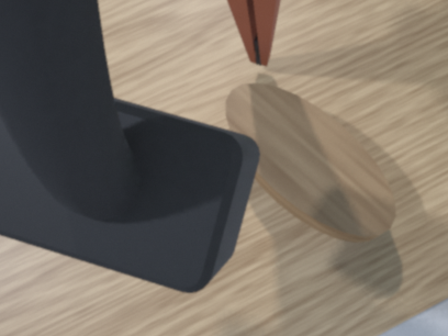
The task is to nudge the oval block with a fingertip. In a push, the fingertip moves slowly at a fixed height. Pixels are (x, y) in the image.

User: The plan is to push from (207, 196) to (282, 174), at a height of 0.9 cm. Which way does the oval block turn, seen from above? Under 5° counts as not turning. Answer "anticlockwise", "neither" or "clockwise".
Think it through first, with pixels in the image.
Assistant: In the image, it goes mostly right.
The center of mass is at (306, 164).
The push's line passes through the center of mass.
Pushing right, through the center of mass, slides it with almost no turn.
Answer: neither
